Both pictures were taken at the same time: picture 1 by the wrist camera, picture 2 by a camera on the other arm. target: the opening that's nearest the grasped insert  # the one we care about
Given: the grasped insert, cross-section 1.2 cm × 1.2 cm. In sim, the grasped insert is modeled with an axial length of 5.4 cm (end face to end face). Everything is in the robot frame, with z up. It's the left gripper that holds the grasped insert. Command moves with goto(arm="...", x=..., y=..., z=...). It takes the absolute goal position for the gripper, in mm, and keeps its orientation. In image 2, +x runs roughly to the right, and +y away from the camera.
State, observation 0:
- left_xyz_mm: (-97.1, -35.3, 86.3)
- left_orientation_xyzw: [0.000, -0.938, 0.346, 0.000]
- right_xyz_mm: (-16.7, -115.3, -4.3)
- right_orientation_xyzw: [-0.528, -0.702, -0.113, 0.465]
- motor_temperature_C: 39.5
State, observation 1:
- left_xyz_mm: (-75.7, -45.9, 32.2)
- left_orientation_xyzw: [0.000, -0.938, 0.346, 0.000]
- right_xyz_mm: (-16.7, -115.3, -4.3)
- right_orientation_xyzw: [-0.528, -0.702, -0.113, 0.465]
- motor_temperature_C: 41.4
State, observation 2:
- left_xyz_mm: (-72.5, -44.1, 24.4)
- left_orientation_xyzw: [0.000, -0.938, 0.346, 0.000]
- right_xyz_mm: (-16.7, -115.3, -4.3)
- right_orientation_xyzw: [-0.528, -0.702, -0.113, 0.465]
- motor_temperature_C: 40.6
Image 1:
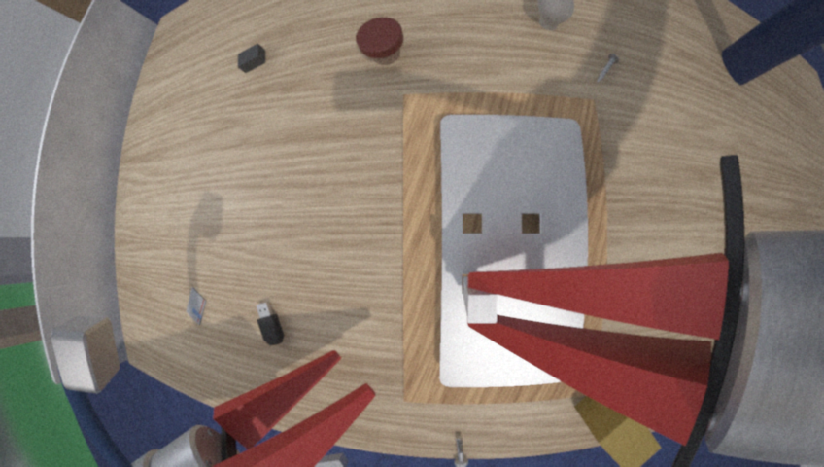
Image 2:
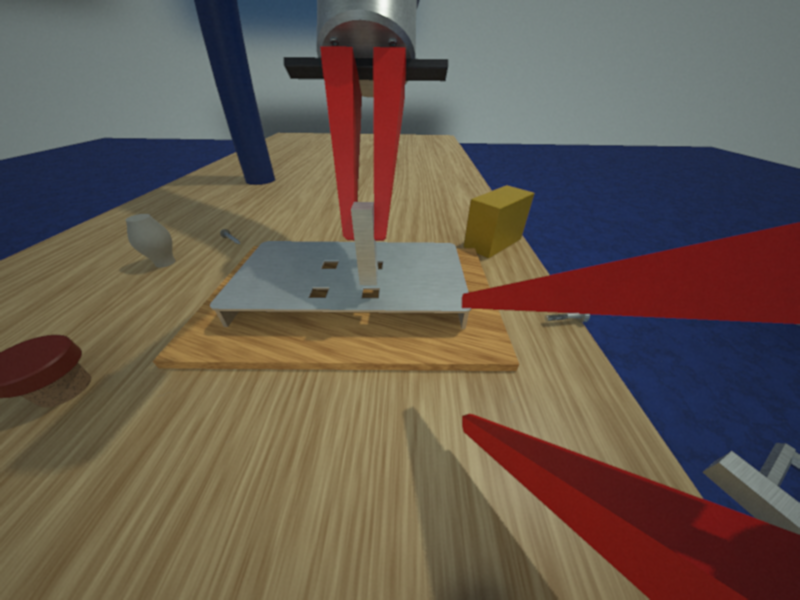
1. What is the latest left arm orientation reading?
[0.000, -0.938, 0.346, 0.000]
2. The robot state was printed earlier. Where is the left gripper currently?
(-72.5, -44.1, 24.4)
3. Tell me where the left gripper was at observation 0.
(-97.1, -35.3, 86.3)
